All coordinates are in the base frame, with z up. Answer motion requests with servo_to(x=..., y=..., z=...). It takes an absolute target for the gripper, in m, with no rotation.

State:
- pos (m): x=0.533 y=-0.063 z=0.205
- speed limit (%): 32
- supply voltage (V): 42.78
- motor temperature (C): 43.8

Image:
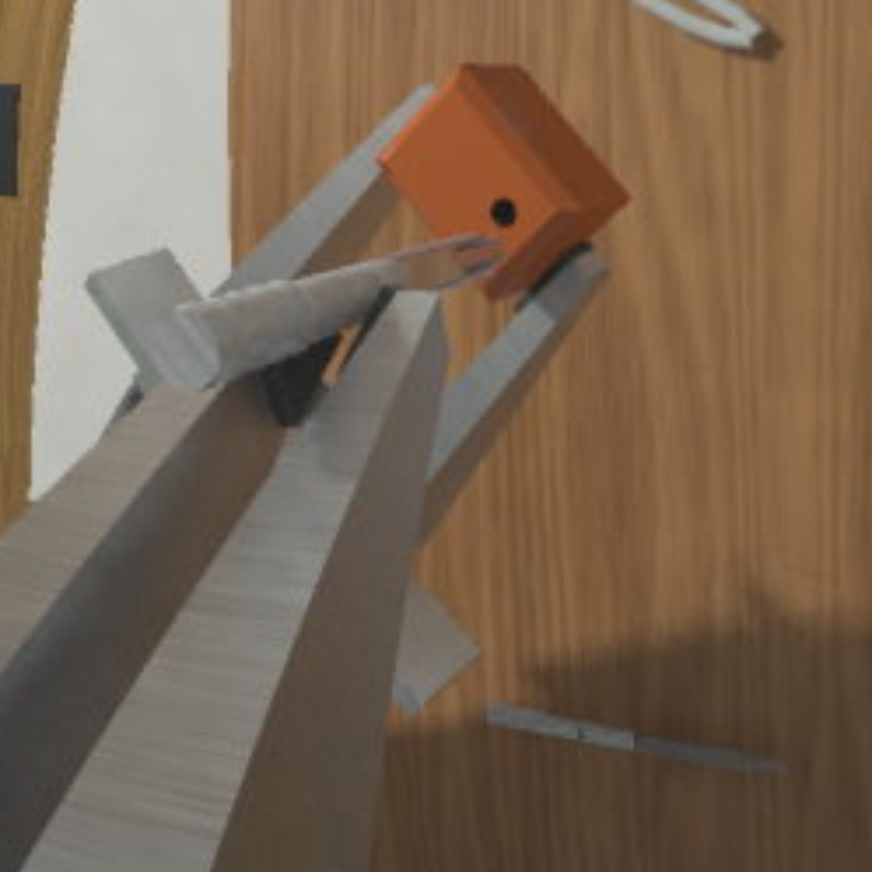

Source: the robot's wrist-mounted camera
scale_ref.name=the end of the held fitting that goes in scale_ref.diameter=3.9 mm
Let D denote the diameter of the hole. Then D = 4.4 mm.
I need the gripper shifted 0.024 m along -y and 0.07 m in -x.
servo_to(x=0.463, y=-0.087, z=0.205)
